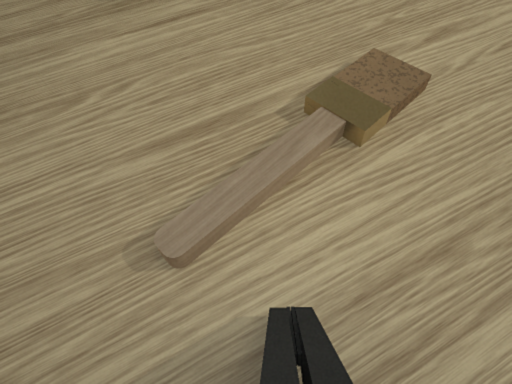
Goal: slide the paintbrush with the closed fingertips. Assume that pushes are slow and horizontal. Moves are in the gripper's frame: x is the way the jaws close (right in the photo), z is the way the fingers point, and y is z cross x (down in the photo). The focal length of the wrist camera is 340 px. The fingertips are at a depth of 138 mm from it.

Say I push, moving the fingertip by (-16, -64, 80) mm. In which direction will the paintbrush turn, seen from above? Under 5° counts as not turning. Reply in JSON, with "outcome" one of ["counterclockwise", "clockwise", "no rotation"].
{"outcome": "clockwise"}

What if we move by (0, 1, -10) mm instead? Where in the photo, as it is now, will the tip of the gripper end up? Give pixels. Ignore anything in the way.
(292, 331)

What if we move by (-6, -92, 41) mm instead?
(269, 78)
